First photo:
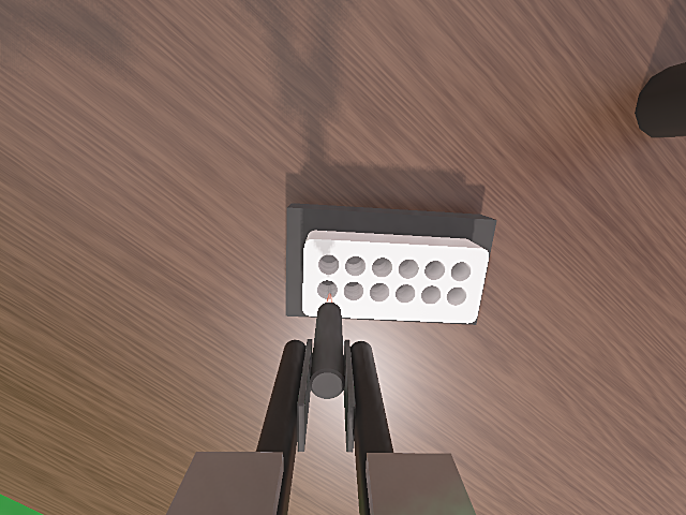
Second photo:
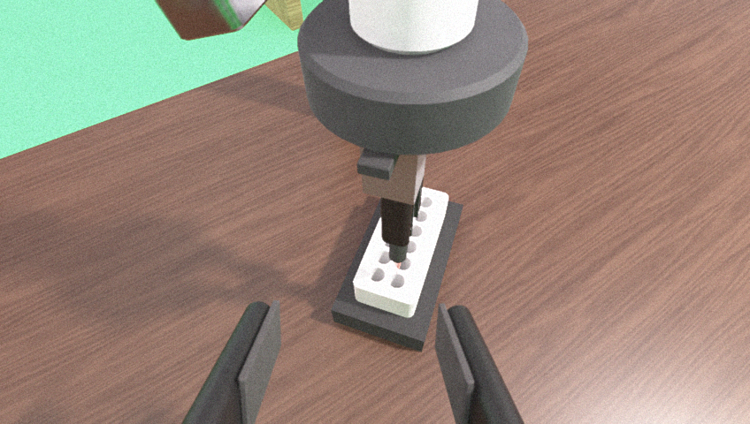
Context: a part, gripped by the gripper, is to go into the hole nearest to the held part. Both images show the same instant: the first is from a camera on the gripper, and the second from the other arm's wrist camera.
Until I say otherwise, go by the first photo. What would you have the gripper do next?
It's lined up and straight, so slide it straight in.
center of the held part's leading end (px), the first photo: (329, 294)
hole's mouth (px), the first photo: (327, 289)
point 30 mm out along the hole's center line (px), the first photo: (326, 310)
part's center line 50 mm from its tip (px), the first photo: (328, 337)
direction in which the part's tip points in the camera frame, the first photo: [-0.02, -0.29, 0.96]
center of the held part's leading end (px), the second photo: (396, 272)
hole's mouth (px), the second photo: (397, 280)
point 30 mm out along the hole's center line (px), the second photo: (398, 261)
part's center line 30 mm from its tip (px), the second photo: (398, 251)
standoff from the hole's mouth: 9 mm
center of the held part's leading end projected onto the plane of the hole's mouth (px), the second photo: (396, 278)
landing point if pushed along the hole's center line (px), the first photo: (330, 288)
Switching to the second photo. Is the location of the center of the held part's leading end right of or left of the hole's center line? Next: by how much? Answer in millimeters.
left, 1 mm
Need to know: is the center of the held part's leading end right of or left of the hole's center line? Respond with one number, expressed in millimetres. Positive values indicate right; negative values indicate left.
-1
